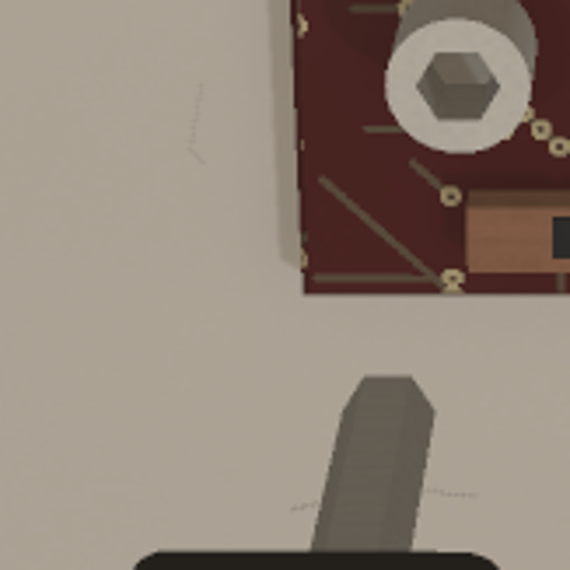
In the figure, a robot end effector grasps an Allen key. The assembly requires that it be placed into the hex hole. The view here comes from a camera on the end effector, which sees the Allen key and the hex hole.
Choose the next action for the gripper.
It's lined up and straight, so slide it straight in.
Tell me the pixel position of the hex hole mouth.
[458, 86]
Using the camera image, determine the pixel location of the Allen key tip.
[389, 408]
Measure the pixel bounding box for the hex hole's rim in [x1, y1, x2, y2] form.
[417, 52, 498, 120]
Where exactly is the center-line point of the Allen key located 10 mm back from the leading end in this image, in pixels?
[367, 515]
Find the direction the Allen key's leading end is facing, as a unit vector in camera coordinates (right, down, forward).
[0.00, -0.30, 0.95]
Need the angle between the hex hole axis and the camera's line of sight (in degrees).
25°
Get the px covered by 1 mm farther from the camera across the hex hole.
14.1
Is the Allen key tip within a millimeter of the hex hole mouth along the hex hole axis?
No
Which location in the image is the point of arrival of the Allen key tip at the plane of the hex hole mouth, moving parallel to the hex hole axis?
[455, 86]
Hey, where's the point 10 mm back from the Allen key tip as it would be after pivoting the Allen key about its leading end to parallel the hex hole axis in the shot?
[367, 515]
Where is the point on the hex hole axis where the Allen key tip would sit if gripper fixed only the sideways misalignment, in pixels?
[392, 408]
